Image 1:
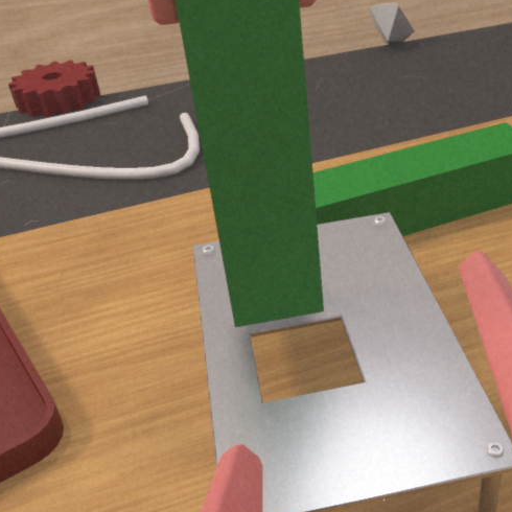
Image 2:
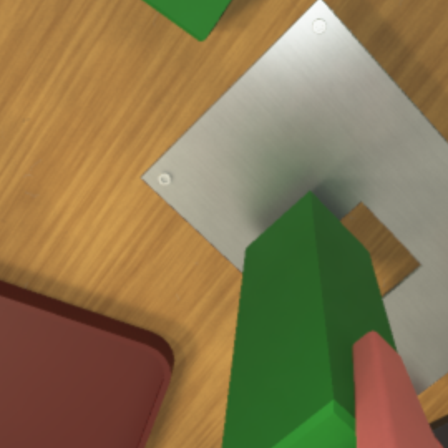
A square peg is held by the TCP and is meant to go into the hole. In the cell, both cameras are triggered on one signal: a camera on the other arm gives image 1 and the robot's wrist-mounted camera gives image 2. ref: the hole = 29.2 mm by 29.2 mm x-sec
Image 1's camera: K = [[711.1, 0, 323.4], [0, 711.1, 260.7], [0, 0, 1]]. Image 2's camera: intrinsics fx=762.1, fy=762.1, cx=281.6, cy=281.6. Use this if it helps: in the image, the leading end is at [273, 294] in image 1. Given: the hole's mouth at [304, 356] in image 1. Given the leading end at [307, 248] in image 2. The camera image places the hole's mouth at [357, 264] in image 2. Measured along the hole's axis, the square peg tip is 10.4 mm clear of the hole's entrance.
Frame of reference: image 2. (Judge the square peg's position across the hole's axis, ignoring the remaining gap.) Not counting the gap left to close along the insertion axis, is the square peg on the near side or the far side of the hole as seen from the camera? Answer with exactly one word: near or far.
near

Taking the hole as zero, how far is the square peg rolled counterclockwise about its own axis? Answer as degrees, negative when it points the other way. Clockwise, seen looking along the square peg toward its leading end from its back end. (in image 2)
0

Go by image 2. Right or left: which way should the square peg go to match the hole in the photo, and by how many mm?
Right, 14.7 mm

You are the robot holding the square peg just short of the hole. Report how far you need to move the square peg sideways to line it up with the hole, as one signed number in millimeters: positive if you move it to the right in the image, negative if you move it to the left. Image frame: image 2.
+14.7 mm
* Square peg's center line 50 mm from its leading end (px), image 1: [254, 150]
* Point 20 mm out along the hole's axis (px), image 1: [299, 305]
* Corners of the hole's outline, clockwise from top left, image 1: [250, 332], [341, 315], [364, 381], [262, 401]
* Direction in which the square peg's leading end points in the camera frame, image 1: [0.06, 0.80, 0.60]
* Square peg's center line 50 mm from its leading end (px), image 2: [313, 322]
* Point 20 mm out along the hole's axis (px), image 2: [363, 289]
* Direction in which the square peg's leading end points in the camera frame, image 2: [0.00, -0.40, 0.91]
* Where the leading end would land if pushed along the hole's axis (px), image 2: [306, 236]
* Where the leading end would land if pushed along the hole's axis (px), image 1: [277, 319]
